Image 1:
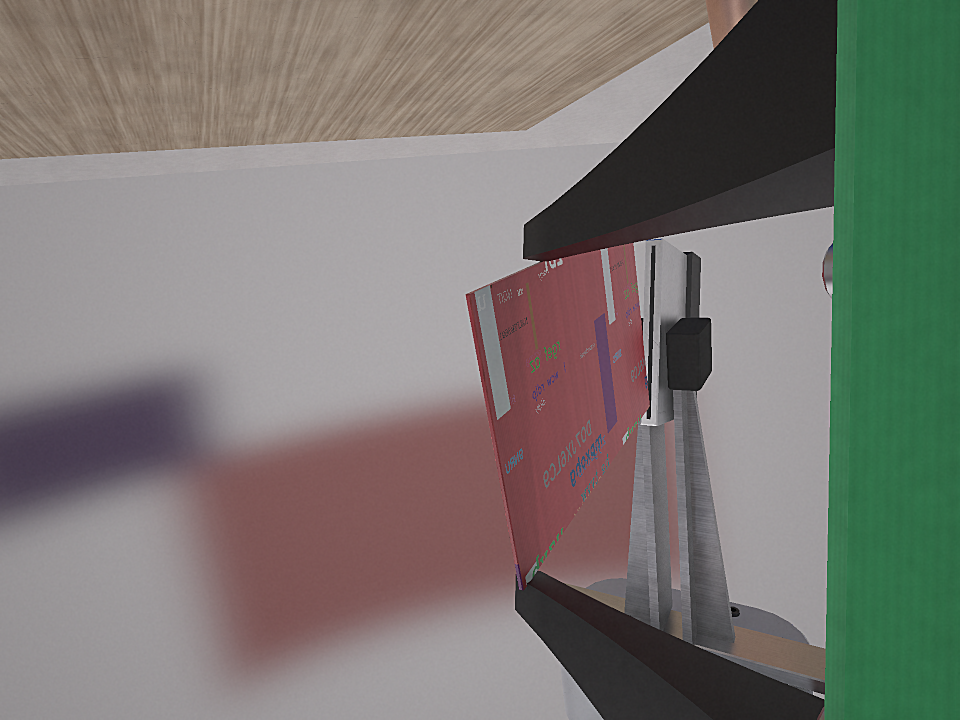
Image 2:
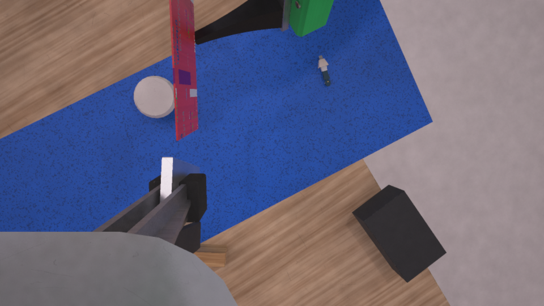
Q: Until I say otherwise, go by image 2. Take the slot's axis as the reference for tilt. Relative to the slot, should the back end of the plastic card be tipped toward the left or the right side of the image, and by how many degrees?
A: Toward the right side, 4 degrees
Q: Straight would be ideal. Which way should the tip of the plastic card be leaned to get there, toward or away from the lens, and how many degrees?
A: Toward the lens, 18°
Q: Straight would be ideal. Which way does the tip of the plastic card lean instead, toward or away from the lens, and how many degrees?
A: Away from the lens, 18°
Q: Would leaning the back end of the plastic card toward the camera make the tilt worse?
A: Yes
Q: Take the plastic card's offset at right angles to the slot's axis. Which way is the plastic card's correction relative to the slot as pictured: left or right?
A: Left
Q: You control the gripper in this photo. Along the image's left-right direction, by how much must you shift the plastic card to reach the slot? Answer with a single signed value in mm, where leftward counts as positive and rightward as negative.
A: +2.2 mm
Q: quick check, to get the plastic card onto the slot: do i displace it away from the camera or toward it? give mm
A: toward the camera, 3.0 mm
